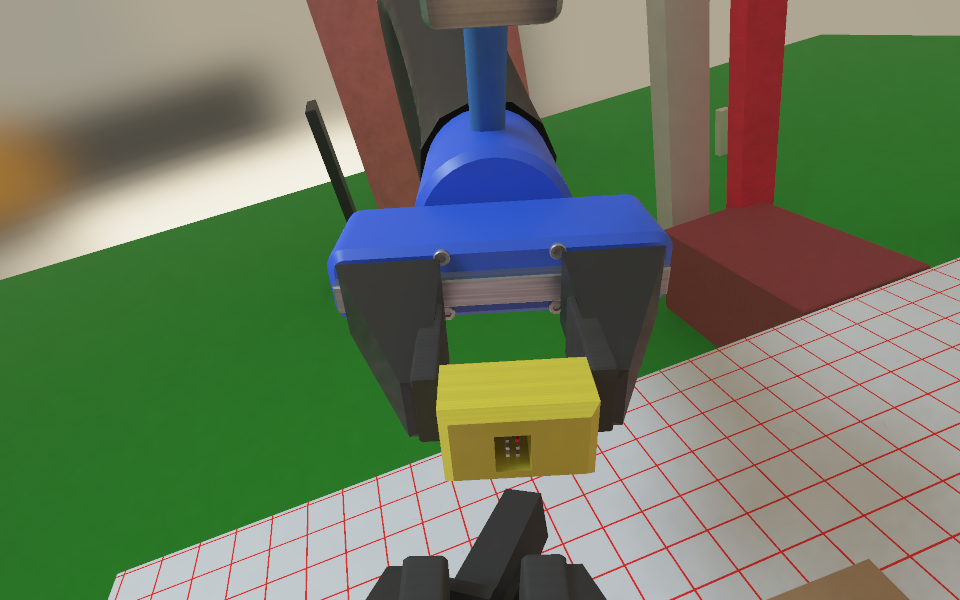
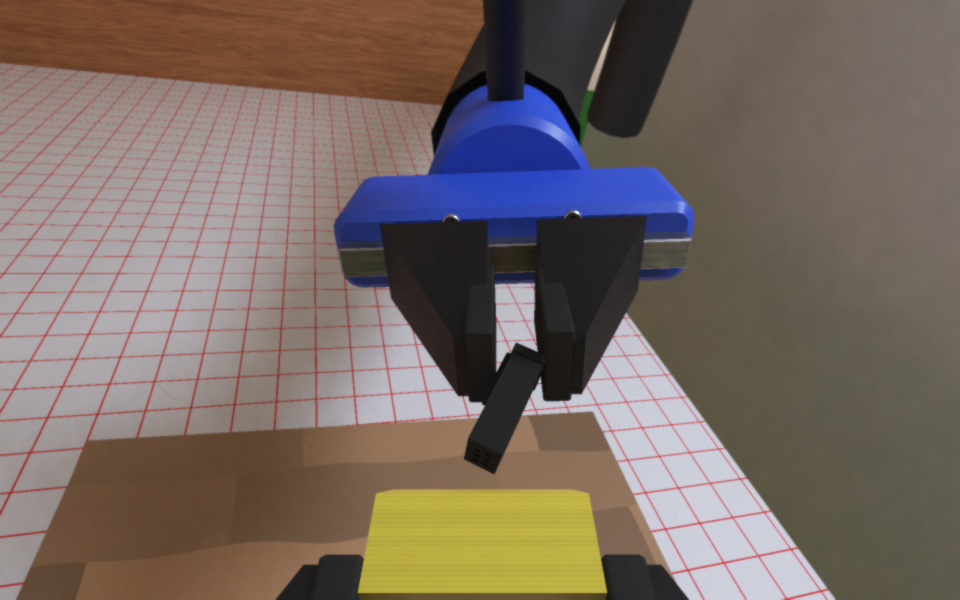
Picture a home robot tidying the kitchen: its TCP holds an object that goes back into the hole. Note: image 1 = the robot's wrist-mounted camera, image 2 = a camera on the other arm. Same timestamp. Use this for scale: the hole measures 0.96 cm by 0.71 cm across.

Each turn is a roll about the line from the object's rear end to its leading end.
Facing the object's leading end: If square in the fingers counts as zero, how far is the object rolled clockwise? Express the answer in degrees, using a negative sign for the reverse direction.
10

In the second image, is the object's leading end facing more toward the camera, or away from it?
toward

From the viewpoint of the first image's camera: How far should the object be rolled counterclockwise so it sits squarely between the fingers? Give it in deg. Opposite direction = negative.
-10
